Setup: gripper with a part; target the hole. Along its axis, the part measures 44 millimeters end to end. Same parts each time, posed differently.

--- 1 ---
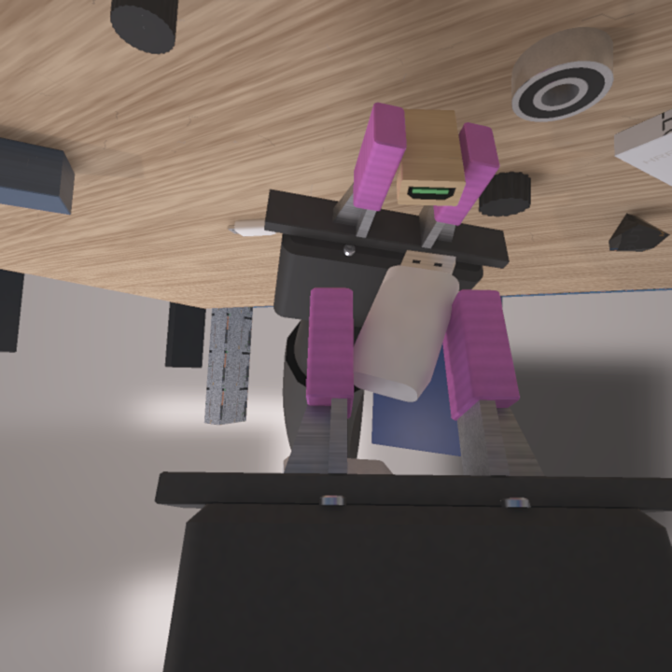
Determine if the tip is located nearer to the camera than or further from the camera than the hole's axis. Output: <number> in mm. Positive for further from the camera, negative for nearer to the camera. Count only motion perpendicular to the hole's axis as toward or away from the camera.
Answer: 0.5
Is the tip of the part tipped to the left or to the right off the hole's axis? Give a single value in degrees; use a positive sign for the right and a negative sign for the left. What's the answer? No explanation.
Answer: 18
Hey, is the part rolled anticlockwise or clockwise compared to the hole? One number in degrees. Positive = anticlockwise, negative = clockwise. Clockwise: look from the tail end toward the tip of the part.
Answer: 13
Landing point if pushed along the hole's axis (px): (425, 195)
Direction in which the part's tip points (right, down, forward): [0.38, -0.79, 0.49]

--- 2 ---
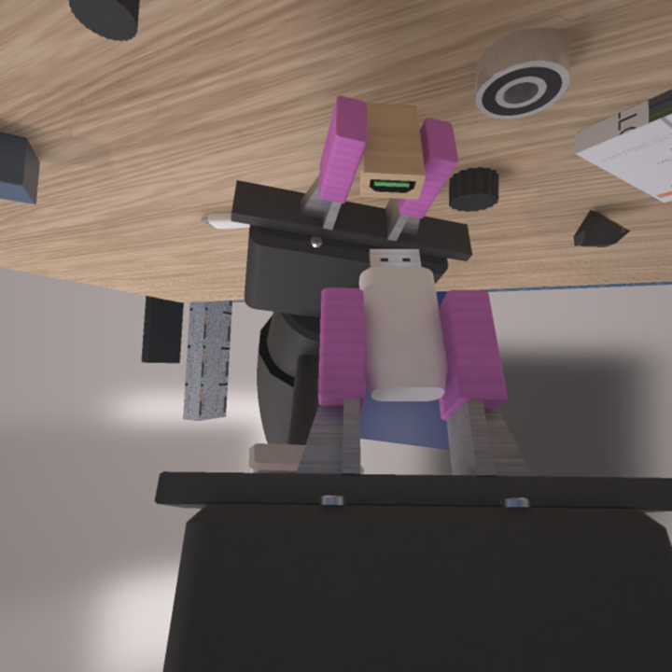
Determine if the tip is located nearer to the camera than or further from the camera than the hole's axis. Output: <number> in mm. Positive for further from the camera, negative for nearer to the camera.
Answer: -1.3
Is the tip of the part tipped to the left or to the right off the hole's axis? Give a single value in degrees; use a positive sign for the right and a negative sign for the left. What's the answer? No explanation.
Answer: -2
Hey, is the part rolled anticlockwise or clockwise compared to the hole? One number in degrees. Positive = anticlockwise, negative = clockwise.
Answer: 2
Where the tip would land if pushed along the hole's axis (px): (388, 183)
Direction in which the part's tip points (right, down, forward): [0.00, -0.86, 0.51]

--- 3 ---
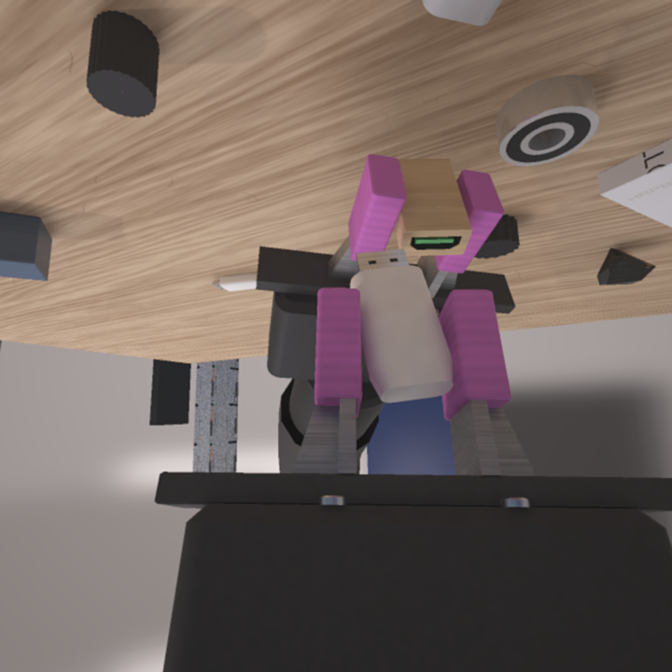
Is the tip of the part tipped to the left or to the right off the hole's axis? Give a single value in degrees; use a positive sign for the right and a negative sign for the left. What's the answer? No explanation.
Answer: -6
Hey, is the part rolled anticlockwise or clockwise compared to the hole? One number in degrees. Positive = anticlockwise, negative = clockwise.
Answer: 0
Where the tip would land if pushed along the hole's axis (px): (378, 247)
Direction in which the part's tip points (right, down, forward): [-0.14, -0.83, 0.53]

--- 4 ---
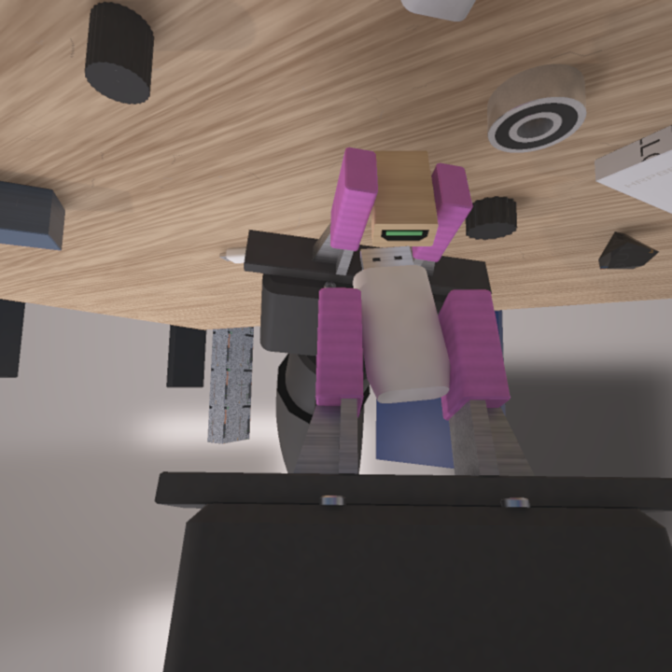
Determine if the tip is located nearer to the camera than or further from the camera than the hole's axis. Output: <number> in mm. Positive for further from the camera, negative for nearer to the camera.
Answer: -6.9
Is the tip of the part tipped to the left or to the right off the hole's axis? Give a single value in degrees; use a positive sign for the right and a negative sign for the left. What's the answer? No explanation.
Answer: -6
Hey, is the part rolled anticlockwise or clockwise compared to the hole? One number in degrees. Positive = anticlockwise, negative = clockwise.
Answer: -1
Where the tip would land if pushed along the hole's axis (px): (382, 222)
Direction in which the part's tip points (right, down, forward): [-0.10, -0.87, 0.48]

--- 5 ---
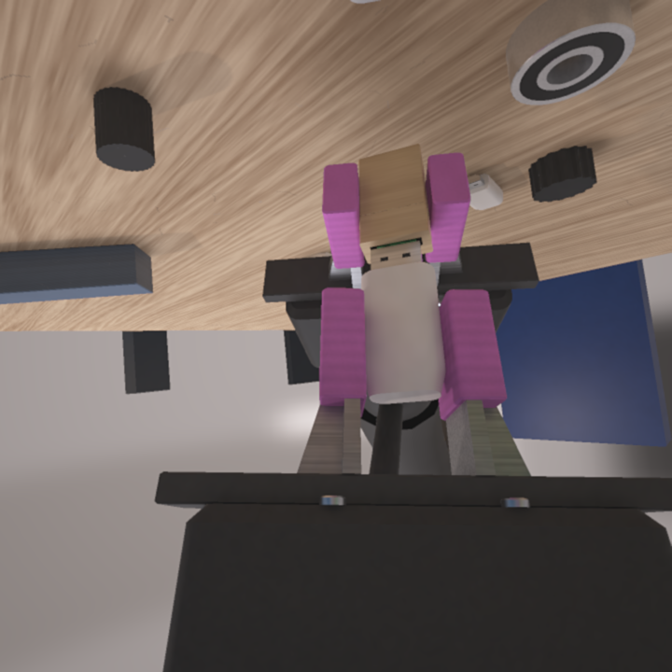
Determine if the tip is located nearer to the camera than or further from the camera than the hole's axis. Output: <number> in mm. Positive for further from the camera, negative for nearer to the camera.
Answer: 0.1
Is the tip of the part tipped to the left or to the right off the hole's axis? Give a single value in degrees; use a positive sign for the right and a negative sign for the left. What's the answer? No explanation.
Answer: 0
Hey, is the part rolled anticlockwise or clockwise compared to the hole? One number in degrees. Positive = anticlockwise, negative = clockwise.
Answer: 0
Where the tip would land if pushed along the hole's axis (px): (395, 248)
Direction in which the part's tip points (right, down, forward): [0.02, -0.90, 0.43]

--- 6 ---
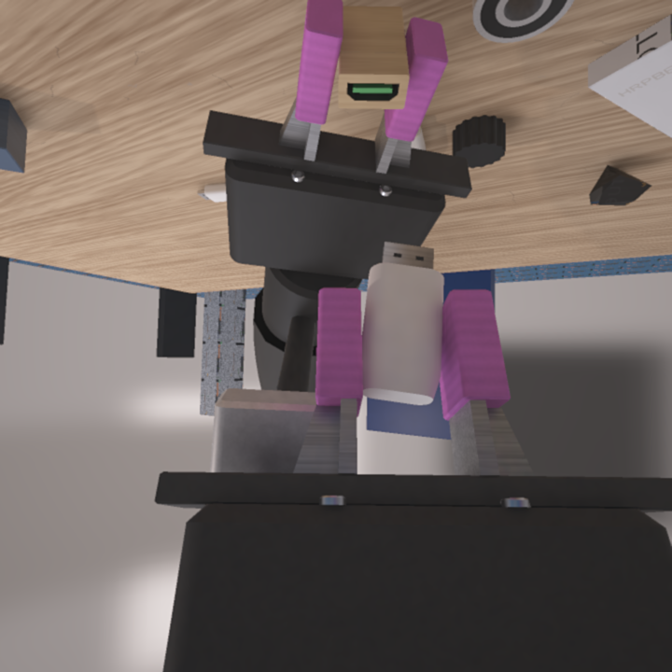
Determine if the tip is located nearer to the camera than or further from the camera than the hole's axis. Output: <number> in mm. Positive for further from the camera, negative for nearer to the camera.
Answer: 20.7
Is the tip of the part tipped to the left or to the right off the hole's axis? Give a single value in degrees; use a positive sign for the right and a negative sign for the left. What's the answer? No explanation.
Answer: 7
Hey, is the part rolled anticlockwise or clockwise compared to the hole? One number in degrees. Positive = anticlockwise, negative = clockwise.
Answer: -3
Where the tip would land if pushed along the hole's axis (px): (399, 149)
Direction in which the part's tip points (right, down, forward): [0.13, -0.90, 0.41]

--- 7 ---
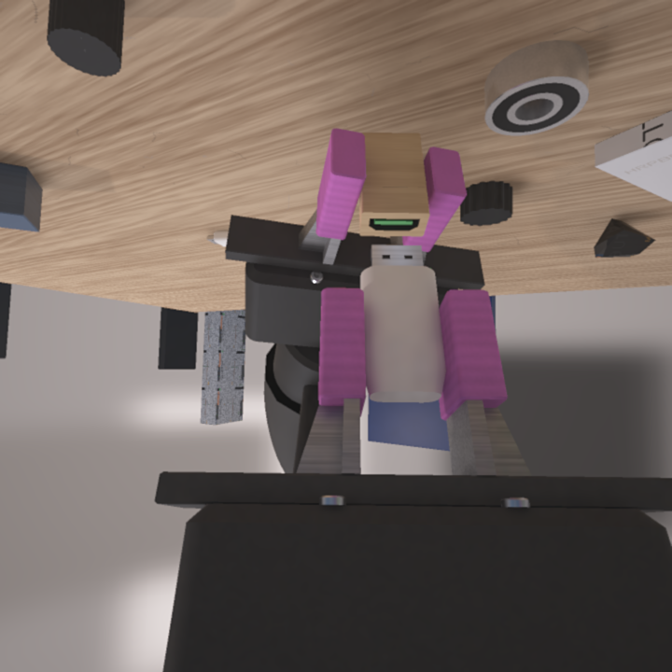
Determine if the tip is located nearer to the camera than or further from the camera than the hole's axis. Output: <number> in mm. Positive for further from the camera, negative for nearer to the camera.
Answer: 0.0
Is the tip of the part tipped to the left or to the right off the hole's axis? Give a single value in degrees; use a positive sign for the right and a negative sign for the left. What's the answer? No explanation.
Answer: 0
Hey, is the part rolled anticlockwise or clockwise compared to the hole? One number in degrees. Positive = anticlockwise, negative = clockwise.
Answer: 0
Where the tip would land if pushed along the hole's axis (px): (393, 224)
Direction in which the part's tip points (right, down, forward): [0.01, -0.90, 0.44]

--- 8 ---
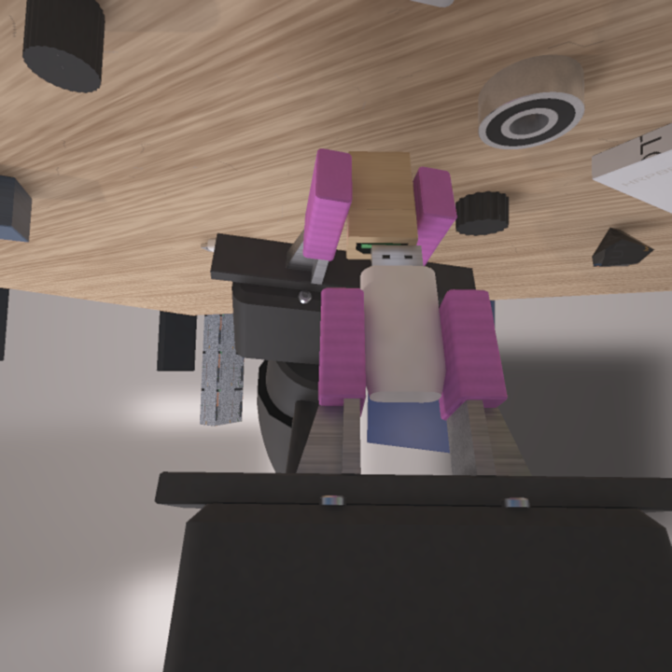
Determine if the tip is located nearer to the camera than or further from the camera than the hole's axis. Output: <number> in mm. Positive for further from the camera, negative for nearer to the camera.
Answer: 0.8
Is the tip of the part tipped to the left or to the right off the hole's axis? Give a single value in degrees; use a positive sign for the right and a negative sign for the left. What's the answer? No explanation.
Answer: 0
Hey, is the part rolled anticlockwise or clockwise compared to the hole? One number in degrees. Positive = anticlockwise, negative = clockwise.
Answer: 0
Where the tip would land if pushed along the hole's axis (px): (395, 249)
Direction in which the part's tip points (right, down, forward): [0.01, -0.90, 0.44]
